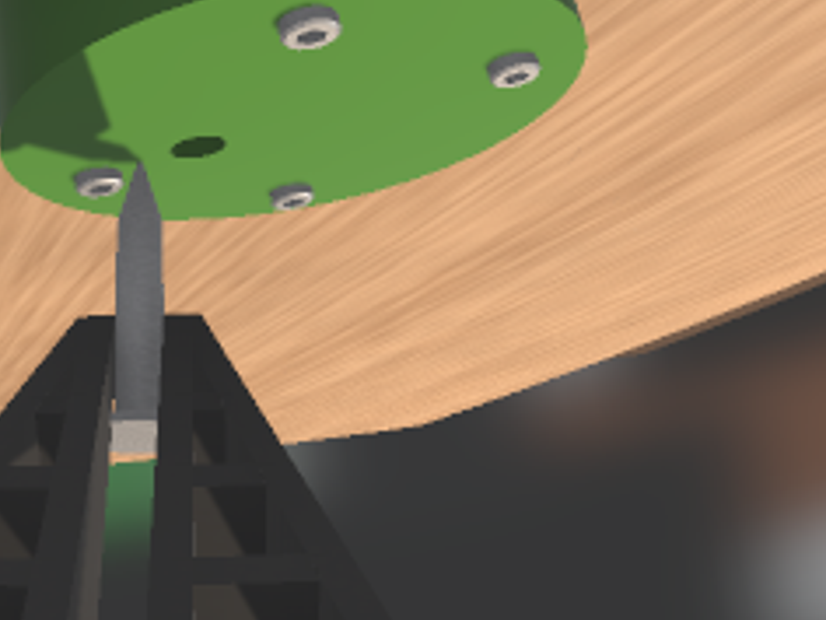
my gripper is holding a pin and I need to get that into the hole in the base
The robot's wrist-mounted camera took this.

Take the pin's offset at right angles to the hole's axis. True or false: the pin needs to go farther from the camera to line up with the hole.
False
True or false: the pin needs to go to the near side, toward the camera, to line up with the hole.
True
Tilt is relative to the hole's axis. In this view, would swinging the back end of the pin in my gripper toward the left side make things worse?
Yes
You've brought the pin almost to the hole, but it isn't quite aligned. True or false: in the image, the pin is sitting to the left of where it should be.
True
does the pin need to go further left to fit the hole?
no
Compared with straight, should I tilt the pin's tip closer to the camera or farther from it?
Closer to the camera.
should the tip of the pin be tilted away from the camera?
no
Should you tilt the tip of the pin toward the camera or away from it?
toward
